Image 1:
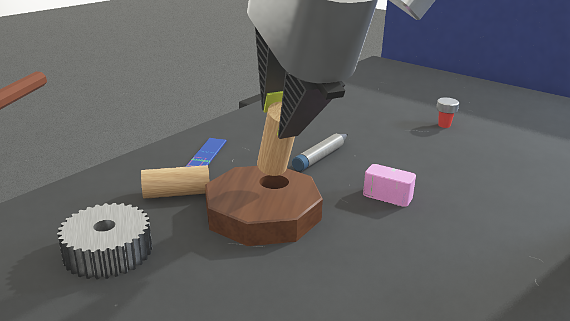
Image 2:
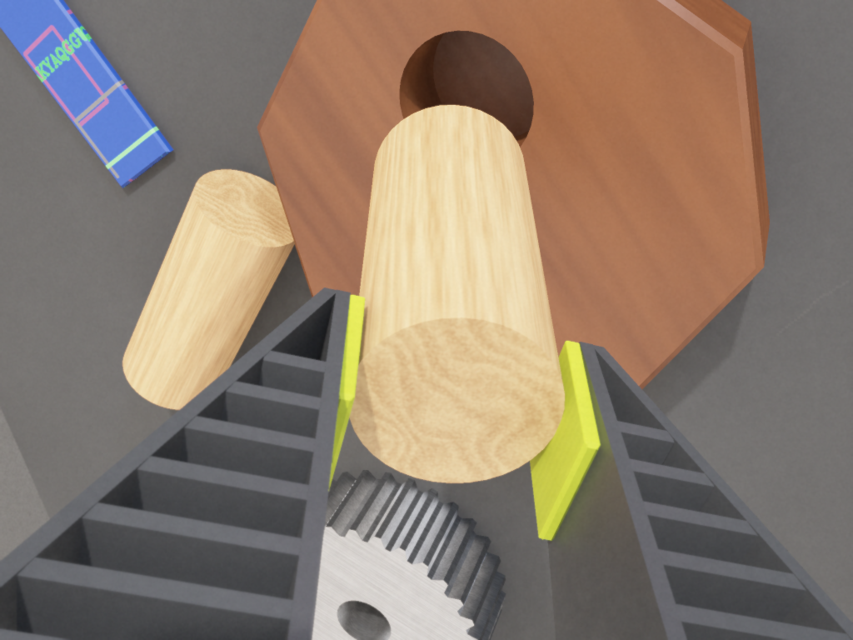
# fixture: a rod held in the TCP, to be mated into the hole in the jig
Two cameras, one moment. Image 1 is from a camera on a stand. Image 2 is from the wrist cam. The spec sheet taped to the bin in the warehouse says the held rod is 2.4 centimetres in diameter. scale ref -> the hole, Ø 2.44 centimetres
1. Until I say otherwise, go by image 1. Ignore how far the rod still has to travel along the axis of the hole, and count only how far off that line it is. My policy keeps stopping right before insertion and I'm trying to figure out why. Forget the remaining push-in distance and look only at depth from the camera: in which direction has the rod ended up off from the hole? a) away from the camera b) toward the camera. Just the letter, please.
b
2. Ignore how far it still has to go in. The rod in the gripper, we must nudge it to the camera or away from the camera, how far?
Away from the camera, 7 mm.
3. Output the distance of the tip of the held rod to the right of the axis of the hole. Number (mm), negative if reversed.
-2
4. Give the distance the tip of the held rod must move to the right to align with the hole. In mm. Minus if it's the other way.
2
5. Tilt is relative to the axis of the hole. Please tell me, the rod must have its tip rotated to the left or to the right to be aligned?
To the right.
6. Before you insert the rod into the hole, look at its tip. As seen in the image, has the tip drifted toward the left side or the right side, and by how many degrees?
The left side, 9 degrees
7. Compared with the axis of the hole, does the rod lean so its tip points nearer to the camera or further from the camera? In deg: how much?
further, 19°
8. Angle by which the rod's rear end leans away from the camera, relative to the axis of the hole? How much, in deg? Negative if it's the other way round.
-19
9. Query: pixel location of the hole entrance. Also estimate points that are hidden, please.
(274, 181)
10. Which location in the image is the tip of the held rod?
(271, 164)
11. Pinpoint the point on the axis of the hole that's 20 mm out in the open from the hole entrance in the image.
(274, 159)
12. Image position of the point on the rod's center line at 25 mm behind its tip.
(277, 142)
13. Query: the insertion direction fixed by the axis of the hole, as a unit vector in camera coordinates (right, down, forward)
[-0.02, 0.89, 0.45]
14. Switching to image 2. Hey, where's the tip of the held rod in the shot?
(449, 176)
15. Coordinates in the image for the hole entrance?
(465, 102)
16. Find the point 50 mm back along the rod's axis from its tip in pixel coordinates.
(455, 376)
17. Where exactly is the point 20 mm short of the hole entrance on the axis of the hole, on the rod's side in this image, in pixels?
(424, 140)
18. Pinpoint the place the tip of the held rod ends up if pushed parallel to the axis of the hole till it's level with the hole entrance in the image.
(485, 138)
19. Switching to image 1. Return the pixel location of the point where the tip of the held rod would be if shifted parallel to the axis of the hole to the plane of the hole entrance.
(271, 185)
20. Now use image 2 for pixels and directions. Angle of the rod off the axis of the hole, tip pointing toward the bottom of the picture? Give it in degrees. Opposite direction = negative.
-5
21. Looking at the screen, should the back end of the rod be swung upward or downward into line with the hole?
upward
